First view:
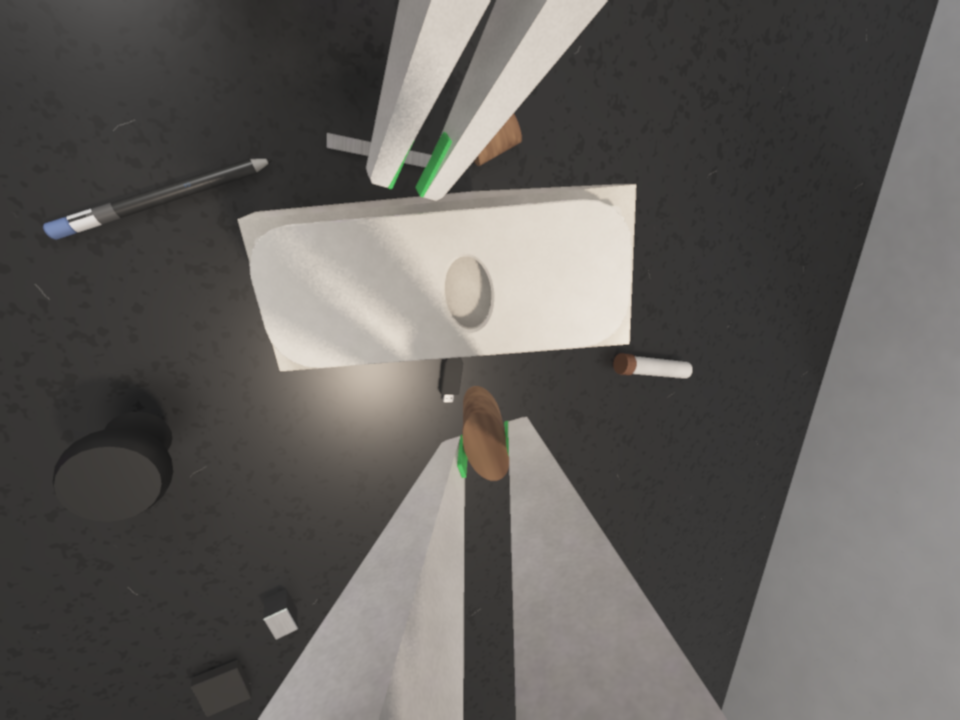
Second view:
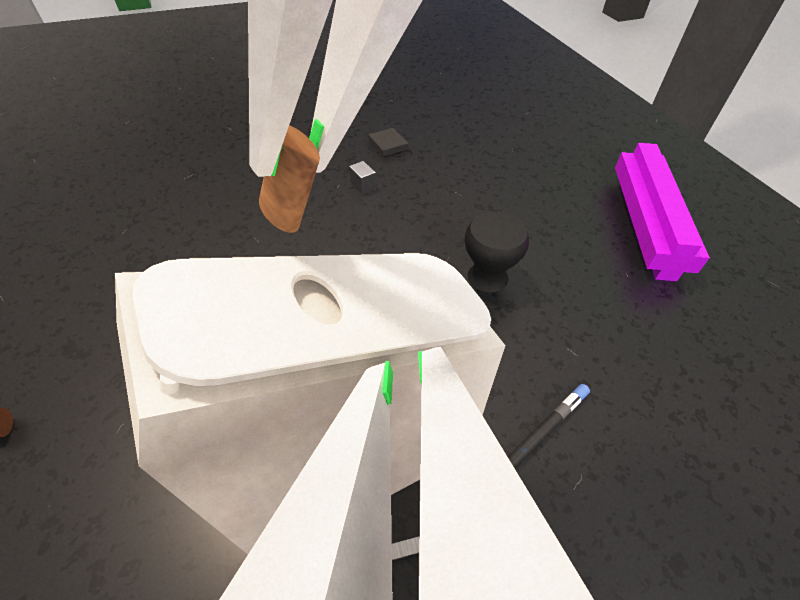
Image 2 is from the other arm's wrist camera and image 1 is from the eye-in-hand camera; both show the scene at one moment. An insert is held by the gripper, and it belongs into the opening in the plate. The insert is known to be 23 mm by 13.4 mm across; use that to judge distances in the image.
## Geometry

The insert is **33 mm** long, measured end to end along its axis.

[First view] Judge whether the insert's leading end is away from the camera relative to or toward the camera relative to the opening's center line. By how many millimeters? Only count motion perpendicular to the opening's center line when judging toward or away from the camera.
Away, 44 mm
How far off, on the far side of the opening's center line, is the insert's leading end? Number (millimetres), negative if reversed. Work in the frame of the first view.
44
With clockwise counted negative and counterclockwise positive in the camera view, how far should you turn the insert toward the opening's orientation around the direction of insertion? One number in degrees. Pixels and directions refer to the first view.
-14°
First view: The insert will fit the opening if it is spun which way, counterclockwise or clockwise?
clockwise
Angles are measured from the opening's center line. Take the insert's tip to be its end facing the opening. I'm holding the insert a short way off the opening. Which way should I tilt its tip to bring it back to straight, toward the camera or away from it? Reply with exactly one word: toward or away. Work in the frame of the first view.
toward
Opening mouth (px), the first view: [467, 294]
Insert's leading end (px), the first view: [482, 414]
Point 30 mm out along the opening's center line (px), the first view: [464, 318]
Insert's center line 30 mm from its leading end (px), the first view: [486, 443]
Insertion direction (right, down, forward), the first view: [-0.01, -0.39, 0.92]
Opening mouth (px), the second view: [318, 296]
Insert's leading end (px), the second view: [279, 212]
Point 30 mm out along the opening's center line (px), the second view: [341, 228]
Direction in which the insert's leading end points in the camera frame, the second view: [-0.38, 0.59, 0.71]
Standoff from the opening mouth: 5 mm
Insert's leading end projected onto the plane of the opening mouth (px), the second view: [277, 222]
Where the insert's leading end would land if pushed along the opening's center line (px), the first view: [482, 408]
